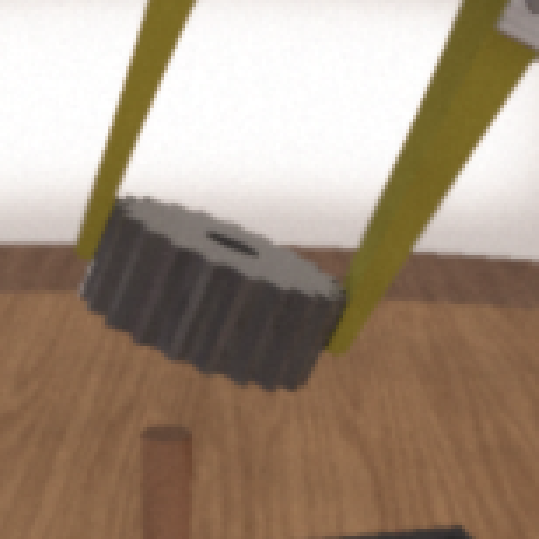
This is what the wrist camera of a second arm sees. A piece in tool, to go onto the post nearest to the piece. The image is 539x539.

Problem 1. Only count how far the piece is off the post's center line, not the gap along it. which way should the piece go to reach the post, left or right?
left

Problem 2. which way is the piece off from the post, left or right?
right

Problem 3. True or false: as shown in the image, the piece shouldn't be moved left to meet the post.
False

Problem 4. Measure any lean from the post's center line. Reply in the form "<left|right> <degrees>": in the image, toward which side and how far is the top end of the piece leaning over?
right 22
